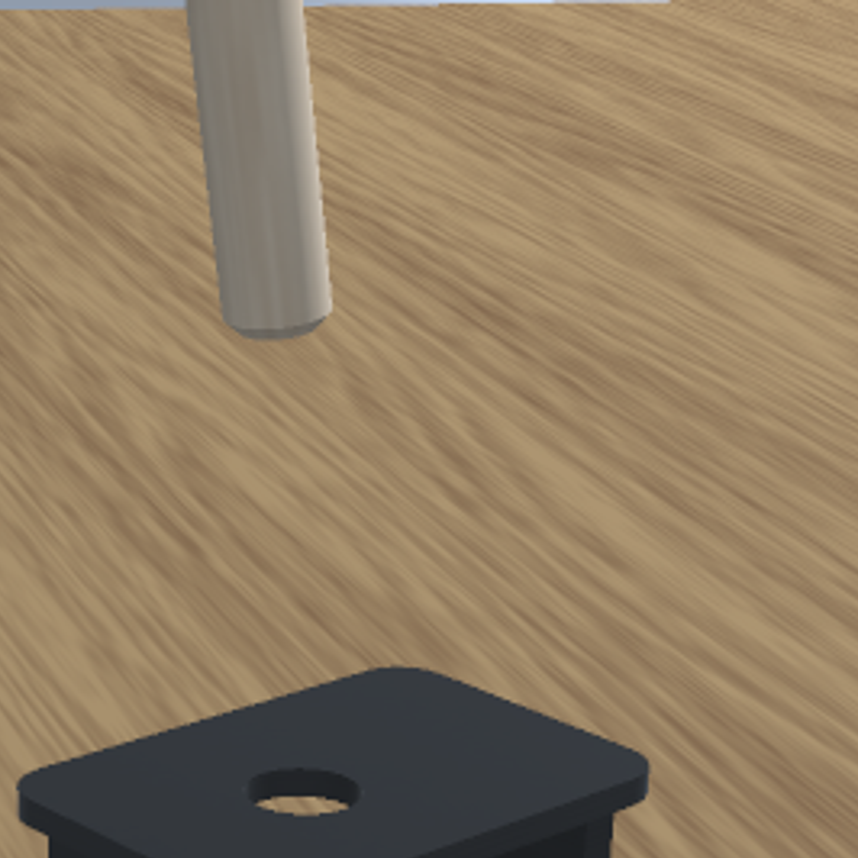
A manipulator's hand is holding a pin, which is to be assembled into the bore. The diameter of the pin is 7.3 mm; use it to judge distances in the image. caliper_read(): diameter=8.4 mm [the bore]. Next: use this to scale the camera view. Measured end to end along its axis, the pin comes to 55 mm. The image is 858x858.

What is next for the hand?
Tilt the pin's rear end 7° to the right and 2° further from the camera, pivoting on its bottom. Move the pin 2.4 mm to the right and 1.3 mm nearer to the camera. Then slide it straight in.
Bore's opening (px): (303, 790)
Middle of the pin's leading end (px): (278, 328)
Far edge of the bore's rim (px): (303, 768)
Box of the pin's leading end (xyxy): [239, 316, 317, 340]
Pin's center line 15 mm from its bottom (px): (253, 92)
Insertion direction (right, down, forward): [-0.04, 0.87, 0.49]
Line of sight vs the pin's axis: 74°
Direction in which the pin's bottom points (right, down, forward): [0.08, 0.85, 0.53]
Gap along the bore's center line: 32.1 mm
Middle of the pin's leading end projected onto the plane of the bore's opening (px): (269, 782)
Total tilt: 8°
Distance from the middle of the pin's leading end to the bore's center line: 2.7 mm
